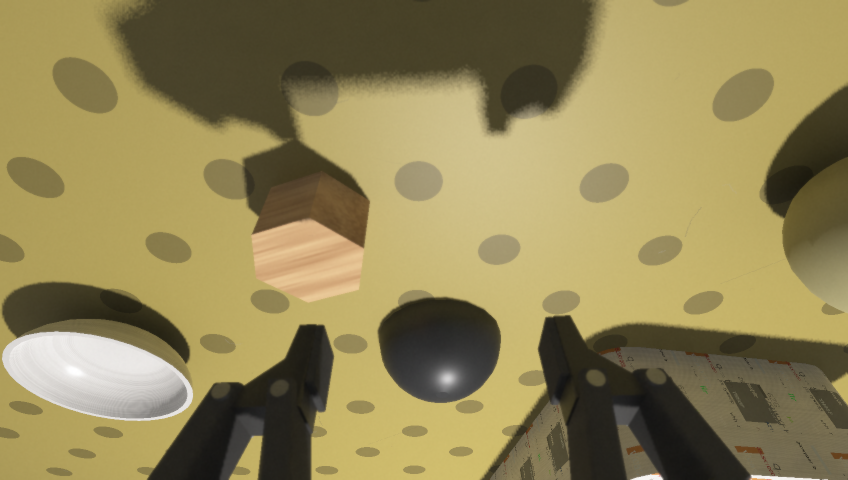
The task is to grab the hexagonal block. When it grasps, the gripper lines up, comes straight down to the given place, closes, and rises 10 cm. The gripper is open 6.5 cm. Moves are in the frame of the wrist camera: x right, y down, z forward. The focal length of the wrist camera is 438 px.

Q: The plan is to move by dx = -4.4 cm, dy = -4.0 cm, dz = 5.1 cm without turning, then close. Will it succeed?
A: Yes.
